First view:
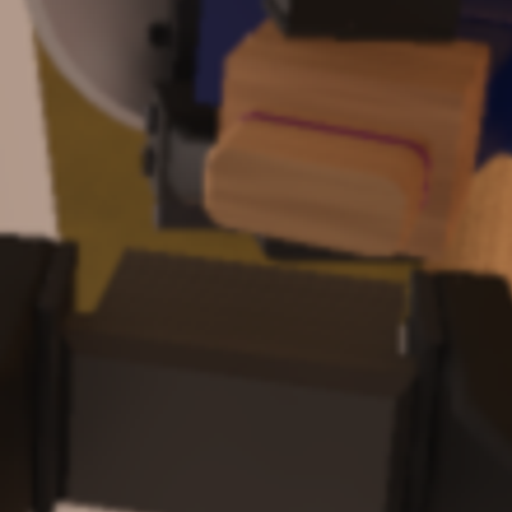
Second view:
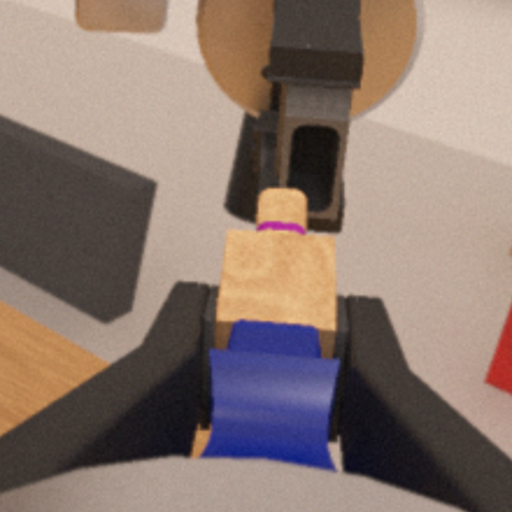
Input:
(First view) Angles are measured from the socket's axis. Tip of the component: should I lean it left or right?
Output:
Right.

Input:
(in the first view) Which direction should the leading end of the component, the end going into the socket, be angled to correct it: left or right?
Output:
right

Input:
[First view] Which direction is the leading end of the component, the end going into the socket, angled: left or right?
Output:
left

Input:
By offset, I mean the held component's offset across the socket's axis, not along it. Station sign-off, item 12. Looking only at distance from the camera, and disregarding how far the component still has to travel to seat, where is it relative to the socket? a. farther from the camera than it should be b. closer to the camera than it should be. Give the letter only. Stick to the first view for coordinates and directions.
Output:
b

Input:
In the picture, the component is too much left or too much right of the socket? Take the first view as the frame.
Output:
Too much right
